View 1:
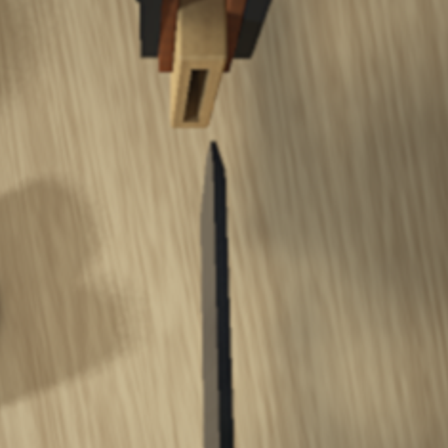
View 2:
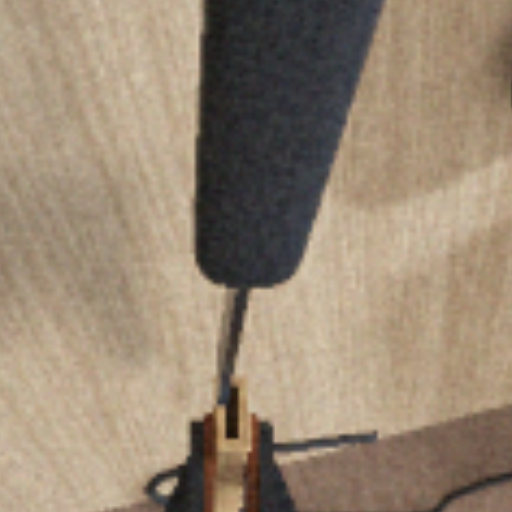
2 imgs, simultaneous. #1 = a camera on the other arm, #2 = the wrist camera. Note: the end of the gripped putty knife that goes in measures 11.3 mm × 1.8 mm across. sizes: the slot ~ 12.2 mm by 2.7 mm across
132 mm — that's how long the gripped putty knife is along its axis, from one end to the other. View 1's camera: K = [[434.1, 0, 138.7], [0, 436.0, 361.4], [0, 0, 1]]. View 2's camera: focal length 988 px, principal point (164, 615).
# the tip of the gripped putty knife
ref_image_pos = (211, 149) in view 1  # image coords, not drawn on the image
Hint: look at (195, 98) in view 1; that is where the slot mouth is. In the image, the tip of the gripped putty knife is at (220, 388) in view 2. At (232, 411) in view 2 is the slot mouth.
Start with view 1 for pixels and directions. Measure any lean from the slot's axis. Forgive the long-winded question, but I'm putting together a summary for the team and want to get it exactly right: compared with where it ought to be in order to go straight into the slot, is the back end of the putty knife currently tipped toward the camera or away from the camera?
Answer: Toward
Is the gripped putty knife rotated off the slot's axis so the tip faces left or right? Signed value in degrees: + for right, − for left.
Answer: -1
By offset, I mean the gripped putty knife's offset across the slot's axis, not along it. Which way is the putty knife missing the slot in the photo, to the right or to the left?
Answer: It's missing it to the right.
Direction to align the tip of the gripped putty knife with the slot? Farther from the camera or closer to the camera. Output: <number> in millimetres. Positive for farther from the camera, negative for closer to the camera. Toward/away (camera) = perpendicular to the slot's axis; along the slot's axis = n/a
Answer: -1.8
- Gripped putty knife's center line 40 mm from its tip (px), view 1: (216, 408)
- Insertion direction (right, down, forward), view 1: [0.01, -1.00, 0.07]
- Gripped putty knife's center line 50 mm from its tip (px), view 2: (236, 290)
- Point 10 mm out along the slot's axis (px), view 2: (234, 389)
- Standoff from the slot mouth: 7.3 mm
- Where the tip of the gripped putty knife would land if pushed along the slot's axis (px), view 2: (218, 405)
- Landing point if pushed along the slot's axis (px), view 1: (211, 104)
